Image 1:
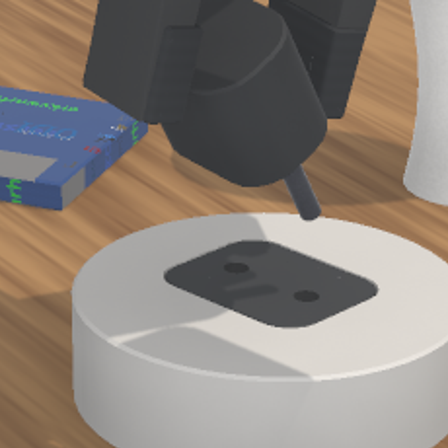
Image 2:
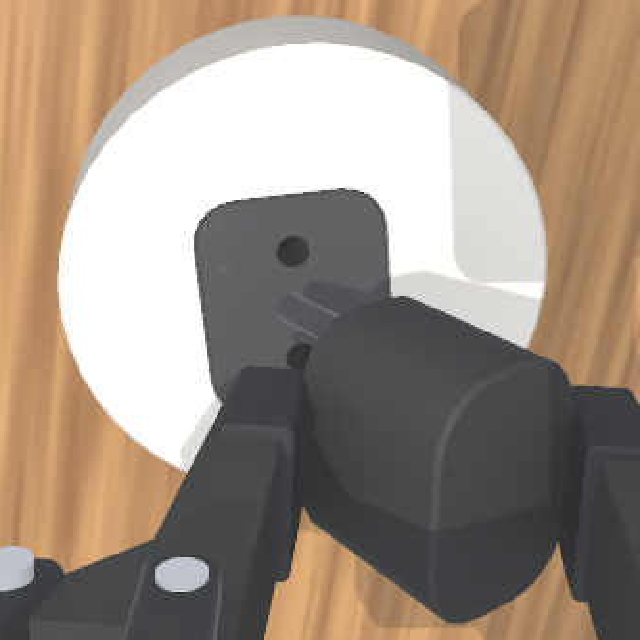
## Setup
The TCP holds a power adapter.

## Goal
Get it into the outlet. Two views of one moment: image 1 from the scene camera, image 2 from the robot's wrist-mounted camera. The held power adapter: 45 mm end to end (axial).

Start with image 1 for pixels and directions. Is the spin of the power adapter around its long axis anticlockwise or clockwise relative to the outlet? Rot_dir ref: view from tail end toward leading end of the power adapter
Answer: clockwise

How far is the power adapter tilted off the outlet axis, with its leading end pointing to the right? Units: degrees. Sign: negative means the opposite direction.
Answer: 19

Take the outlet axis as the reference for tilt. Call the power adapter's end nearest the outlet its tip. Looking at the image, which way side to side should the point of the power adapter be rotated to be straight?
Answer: Left

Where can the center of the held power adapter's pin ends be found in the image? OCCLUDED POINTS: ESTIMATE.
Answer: (279, 197)

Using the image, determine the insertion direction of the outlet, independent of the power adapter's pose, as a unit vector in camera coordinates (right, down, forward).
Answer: [-0.07, 0.87, 0.48]

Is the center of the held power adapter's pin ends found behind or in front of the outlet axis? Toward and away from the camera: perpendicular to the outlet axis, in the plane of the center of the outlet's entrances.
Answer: behind

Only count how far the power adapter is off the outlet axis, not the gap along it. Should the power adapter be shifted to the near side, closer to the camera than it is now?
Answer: Yes

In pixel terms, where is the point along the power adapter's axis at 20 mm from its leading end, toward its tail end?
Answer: (246, 127)

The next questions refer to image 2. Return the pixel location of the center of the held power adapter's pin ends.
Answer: (287, 365)

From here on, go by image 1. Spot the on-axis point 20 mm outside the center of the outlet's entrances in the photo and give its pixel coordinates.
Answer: (273, 189)

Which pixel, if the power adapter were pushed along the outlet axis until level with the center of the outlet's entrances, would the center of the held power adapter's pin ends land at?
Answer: (277, 274)

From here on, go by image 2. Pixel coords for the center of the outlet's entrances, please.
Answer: (297, 306)

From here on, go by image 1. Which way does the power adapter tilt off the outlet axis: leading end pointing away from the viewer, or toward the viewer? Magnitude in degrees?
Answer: 24 degrees away

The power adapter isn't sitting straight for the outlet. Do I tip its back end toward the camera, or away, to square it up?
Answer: Away

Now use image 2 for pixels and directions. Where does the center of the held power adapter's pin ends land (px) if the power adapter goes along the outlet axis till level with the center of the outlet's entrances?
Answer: (277, 316)

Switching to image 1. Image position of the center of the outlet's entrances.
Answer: (270, 281)

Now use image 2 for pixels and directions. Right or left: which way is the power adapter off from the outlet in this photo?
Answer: It's off to the left.

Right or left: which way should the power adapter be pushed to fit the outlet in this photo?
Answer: It should be pushed to the right.
